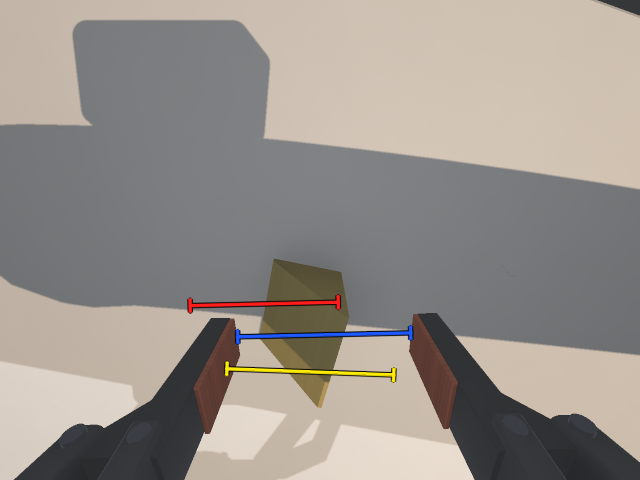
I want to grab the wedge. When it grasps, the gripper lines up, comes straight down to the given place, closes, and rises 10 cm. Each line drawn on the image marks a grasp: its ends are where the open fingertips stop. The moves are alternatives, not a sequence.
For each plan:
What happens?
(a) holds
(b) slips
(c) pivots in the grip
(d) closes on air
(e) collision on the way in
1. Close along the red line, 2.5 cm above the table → e
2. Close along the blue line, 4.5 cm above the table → d
